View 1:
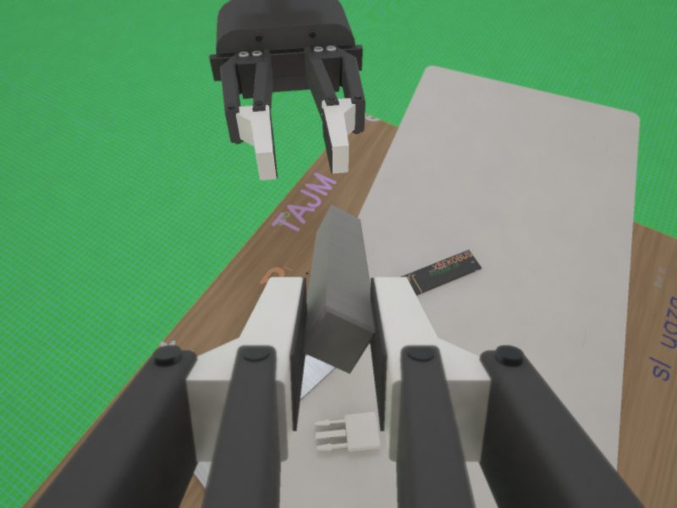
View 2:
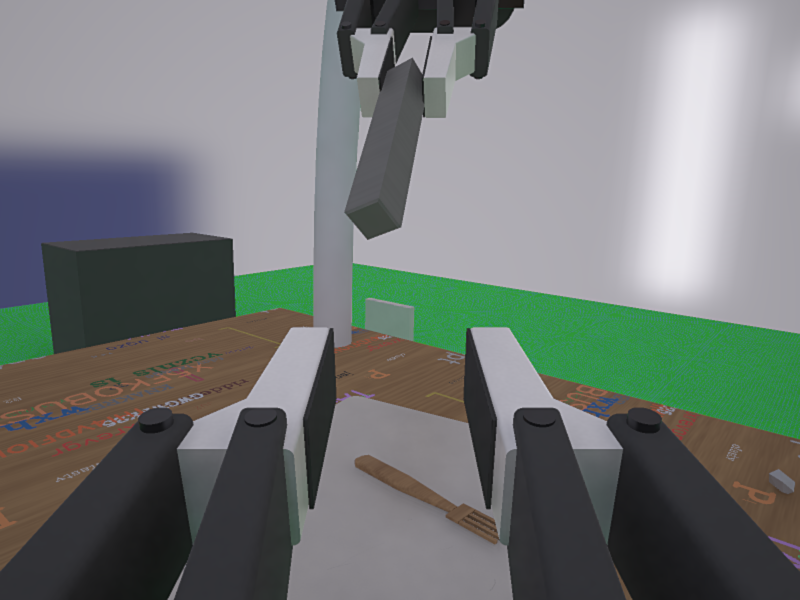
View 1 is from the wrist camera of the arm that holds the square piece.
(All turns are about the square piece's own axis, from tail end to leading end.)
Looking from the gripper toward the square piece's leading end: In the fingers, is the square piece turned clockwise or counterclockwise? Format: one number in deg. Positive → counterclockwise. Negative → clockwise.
-28
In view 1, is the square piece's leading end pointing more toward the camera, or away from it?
Away
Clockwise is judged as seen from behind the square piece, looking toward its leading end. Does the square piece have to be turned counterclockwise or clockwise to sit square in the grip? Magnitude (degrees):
Counterclockwise, 28°
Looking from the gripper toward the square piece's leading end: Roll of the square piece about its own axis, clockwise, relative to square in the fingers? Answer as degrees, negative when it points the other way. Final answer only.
28
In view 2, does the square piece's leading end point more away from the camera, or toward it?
Toward
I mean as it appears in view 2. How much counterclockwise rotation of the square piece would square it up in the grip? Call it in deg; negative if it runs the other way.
-28
